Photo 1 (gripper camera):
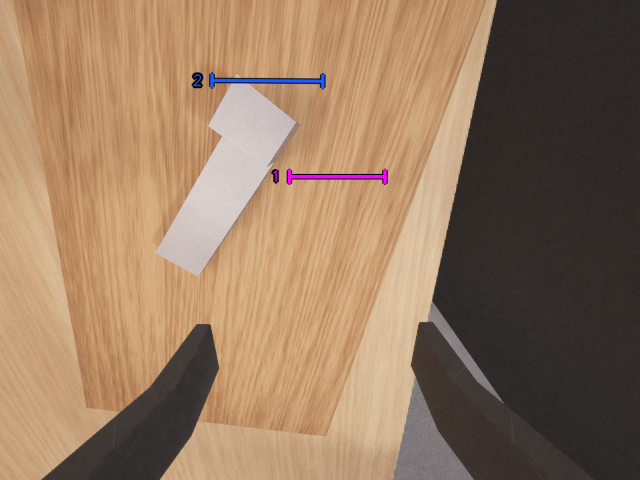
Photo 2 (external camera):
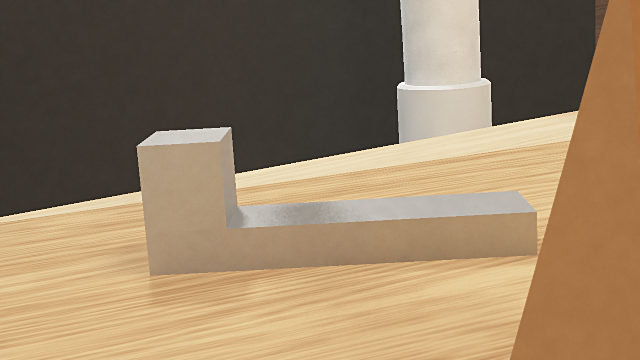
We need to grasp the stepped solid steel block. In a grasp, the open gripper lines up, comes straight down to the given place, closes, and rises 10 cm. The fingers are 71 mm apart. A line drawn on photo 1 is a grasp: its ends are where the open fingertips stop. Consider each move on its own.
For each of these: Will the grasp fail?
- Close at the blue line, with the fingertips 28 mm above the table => Yes
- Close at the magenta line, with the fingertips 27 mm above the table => Yes
